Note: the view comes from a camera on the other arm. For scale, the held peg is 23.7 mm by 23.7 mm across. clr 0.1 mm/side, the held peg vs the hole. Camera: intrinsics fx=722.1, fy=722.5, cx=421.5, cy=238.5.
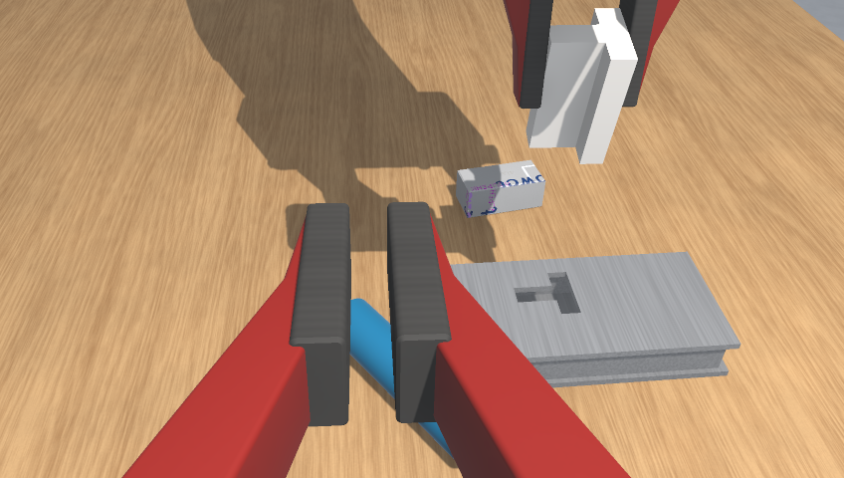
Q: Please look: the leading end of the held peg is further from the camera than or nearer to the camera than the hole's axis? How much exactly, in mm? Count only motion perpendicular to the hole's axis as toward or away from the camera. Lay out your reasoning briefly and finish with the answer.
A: Lower end at [561, 138], hole at [544, 293]
Gap along the axis ≈ 72.8 mm
Pushed straight in, it lands at [536, 291]
Its miss has a component of 0.5 px further from the camera
Scale that way ≈ 1.68 px/mm
Offset = 0.5 / 1.68 = 0.3 mm
=> Further, 0.3 mm

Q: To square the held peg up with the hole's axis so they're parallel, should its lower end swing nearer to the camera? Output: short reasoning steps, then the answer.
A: If it were straight, the held peg would be seen about 59° from end-on
It's seen about 46° from end-on
Its upper end leans 59 - 46 = 13° nearer to the camera, so its lower end points further from the camera
=> Yes

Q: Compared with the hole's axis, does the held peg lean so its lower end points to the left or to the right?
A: Left

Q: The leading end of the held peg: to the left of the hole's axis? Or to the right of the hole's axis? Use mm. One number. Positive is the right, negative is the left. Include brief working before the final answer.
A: Lower end at [561, 138], hole at [544, 293]
Gap along the axis ≈ 72.8 mm
Pushed straight in, it lands at [536, 291]
Its miss has a component of 8.3 px to the left
Scale that way ≈ 2.49 px/mm
Offset = 8.3 / 2.49 = 3.3 mm
=> -3.3

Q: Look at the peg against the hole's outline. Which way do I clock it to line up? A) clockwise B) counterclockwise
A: B

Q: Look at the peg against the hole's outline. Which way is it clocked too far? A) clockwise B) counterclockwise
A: A

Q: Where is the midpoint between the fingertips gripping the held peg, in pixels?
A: [573, 98]

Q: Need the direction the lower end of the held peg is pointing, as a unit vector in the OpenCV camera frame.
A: [-0.03, 0.59, 0.81]

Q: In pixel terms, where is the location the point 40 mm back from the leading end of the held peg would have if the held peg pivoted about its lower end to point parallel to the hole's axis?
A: [579, 27]

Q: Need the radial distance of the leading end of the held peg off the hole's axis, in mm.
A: 3.4 mm
